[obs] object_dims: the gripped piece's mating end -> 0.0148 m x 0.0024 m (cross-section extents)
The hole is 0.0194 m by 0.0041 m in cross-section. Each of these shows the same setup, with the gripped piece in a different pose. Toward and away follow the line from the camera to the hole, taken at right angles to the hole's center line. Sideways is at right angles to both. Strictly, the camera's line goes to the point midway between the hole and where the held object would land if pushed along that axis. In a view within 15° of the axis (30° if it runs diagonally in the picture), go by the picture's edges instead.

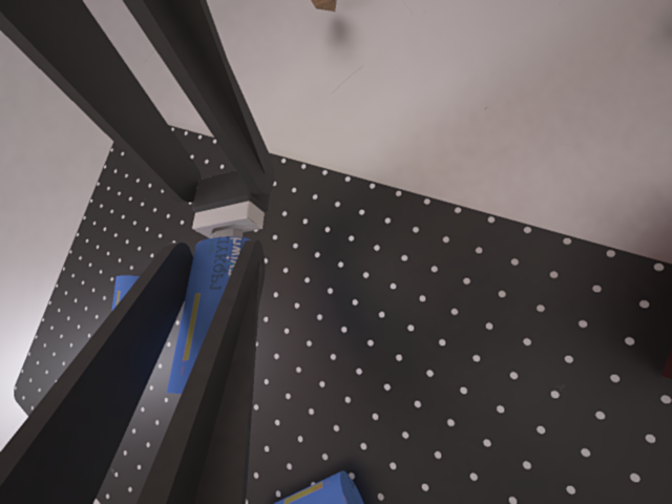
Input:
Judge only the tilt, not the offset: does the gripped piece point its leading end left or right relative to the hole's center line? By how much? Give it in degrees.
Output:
0 deg

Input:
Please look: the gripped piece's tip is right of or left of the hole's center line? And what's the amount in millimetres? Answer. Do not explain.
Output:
left, 0.2 mm

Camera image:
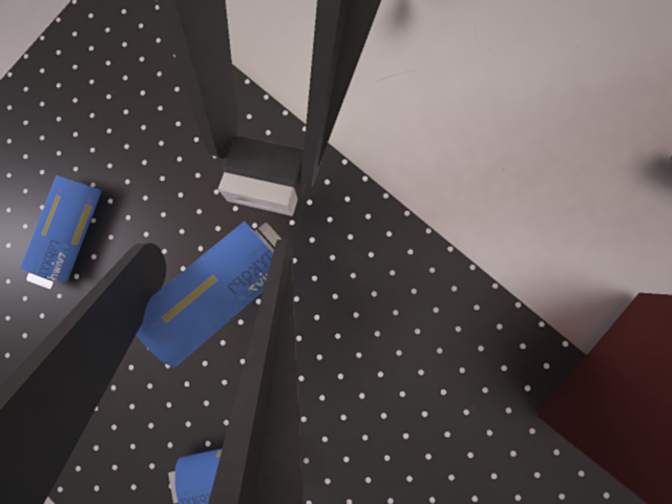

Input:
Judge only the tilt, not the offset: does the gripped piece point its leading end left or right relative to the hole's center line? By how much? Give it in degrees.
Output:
right, 31 deg

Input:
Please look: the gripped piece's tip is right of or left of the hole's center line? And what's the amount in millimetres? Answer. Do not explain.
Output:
right, 11.5 mm
